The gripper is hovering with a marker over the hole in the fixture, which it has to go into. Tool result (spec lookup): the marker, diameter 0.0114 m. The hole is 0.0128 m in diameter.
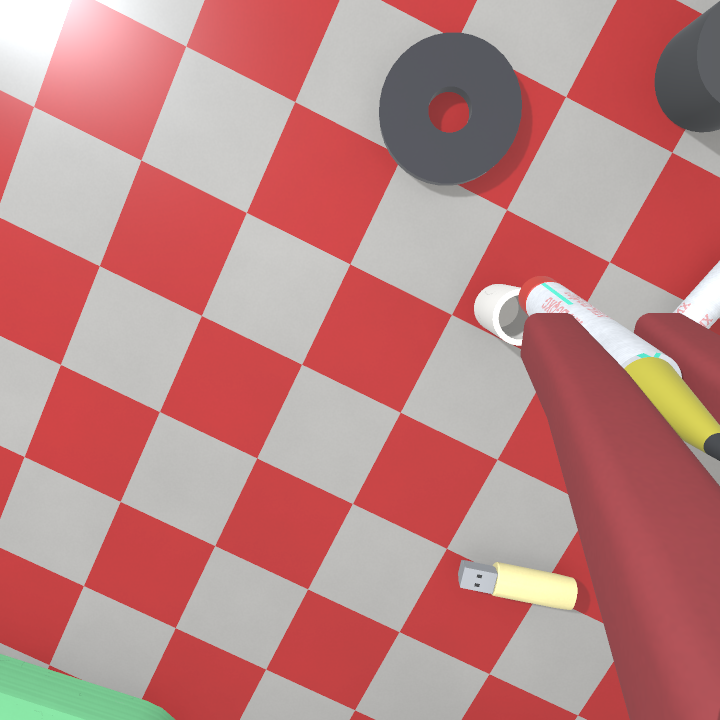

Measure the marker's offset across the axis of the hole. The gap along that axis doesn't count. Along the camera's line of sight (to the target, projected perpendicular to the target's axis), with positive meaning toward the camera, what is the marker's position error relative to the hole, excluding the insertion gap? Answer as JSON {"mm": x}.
{"mm": -1.6}

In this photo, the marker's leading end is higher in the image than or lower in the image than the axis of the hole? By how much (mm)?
7.1 mm higher

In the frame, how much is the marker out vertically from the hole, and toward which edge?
7.1 mm, toward the top edge

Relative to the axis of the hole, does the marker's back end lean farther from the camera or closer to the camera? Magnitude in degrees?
3° farther

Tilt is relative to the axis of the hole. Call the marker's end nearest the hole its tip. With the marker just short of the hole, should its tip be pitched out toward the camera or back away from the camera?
Back away from the camera

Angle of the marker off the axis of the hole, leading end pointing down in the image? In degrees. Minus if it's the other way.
-9
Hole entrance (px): (521, 317)
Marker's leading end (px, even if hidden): (538, 295)
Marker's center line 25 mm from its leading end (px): (567, 319)
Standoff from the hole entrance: 2.9 mm
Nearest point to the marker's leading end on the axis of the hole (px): (524, 318)
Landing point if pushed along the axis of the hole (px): (535, 294)
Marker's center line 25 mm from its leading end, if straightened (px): (568, 302)
